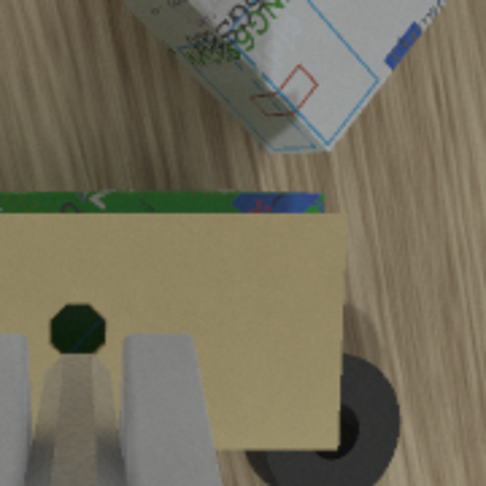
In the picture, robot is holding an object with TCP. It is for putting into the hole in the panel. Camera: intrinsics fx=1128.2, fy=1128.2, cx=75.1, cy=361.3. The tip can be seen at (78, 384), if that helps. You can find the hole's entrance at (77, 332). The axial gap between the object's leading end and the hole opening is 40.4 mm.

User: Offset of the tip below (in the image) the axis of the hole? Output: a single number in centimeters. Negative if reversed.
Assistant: 0.02
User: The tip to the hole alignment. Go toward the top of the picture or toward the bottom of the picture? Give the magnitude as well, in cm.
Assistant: up, 0.02 cm
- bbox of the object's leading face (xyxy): [46, 353, 110, 416]
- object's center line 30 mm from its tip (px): (76, 451)
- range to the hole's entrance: 16.1 cm
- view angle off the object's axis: 10°
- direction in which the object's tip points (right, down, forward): [0.01, -0.16, 0.99]
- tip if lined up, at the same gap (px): (78, 383)
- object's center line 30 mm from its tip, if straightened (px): (78, 451)
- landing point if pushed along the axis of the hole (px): (77, 333)
